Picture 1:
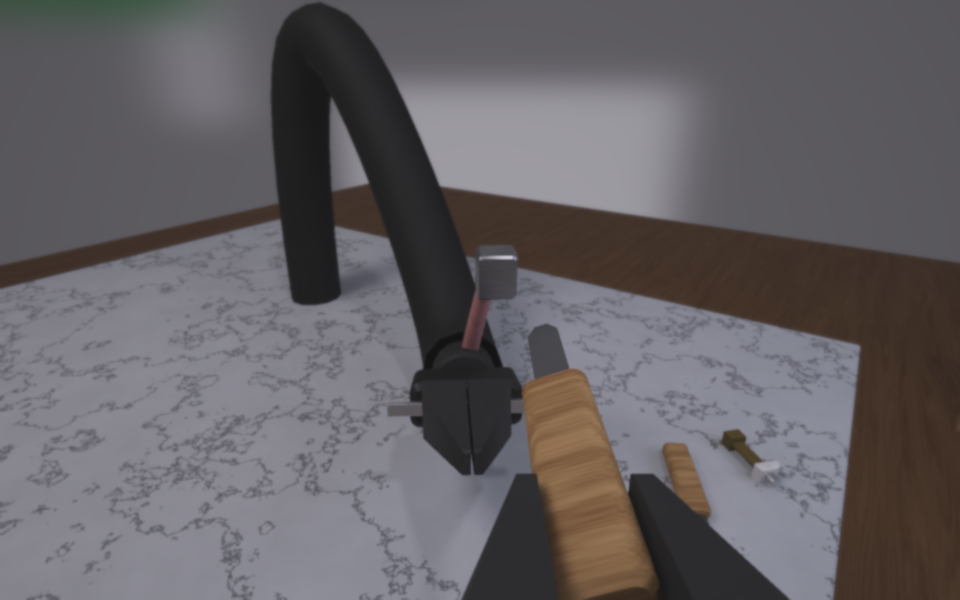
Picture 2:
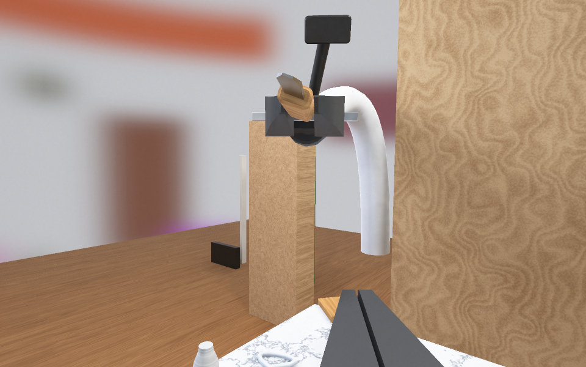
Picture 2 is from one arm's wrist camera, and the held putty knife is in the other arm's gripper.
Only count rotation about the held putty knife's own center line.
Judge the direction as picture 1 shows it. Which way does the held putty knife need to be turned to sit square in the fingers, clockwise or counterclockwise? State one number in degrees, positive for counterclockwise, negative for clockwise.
-19
